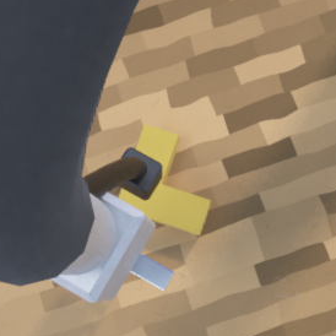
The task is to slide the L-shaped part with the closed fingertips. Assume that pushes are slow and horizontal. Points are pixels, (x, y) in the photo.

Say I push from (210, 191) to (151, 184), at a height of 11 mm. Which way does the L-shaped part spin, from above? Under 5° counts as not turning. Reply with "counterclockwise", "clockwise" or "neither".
neither

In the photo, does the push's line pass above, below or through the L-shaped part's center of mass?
Through it

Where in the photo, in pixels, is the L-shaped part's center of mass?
(160, 186)

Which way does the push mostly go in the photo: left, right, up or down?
left
